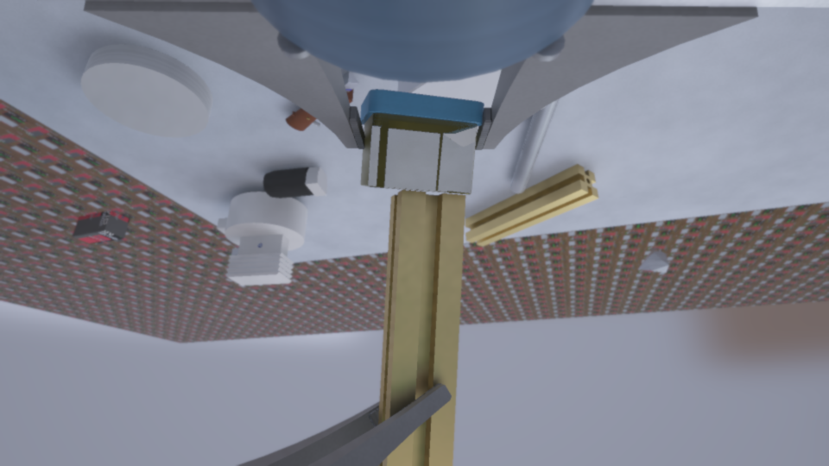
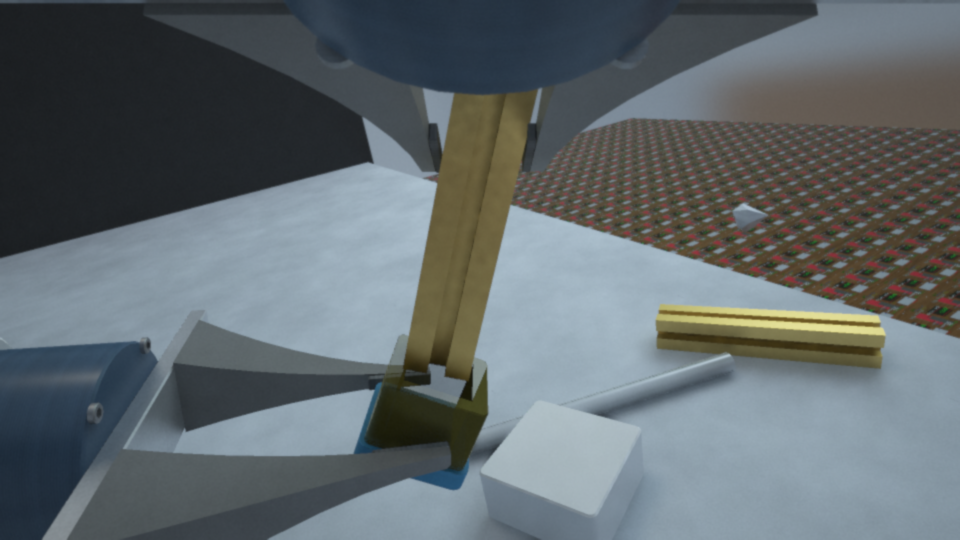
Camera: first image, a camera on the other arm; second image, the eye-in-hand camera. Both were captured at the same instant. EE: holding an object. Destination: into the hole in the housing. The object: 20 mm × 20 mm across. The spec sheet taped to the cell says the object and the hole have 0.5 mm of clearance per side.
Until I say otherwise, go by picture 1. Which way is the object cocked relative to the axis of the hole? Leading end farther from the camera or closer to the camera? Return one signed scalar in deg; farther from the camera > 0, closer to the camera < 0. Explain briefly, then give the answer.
Leading end at (426, 195)
50 mm back along its center line: (418, 351)
If it were straight, that would be at (414, 345)
The difference has a component of 7.9 px closer to the camera
At about 1.09 px/mm, that's 7.9 / 1.09 = 7.2 mm
Its tail end leans asin(7.2 / 50) = 8° that way, so its leading end points farther from the camera
Answer: +8
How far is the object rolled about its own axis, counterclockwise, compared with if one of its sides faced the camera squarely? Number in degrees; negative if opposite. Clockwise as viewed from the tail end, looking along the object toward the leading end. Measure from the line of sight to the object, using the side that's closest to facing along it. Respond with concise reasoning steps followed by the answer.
Across its leading end, its midline runs from (396, 193) to (455, 198)
Square to the camera, that would run from (395, 194) to (457, 197)
So it's rolled about 14° clockwise
Answer: -14
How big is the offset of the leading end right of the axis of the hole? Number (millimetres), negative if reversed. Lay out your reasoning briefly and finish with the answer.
Leading end at (426, 195), hole at (412, 189)
Gap along the axis ≈ 1.7 mm
Pushed straight in, it lands at (426, 190)
Its miss has a component of 14.9 px right
Scale that way ≈ 3.08 px/mm
Offset = 14.9 / 3.08 = 4.8 mm
Answer: +4.8
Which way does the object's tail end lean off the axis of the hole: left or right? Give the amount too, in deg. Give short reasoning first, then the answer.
Leading end at (426, 195)
50 mm back along its center line: (418, 351)
If it were straight, that would be at (414, 345)
The difference has a component of 3.7 px right
At about 3.06 px/mm, that's 3.7 / 3.06 = 1.2 mm
Its tail end leans asin(1.2 / 50) = 1° that way, so its leading end points left
Answer: right, 1°
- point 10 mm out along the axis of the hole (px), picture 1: (409, 220)
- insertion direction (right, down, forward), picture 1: [0.08, -0.99, -0.09]
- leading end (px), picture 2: (438, 357)
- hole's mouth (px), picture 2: (441, 371)
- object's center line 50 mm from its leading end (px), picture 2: (470, 207)
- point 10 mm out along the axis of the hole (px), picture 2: (451, 344)
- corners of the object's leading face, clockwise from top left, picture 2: (411, 336), (470, 348), (468, 381), (402, 369)
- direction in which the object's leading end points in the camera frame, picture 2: [-0.21, 0.91, 0.34]
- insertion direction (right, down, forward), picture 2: [-0.35, 0.88, 0.32]
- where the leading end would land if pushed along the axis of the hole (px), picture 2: (436, 362)
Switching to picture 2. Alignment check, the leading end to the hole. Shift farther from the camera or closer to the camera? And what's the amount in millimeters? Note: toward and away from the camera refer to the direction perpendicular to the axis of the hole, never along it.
closer, 4.3 mm
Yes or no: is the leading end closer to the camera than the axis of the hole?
no
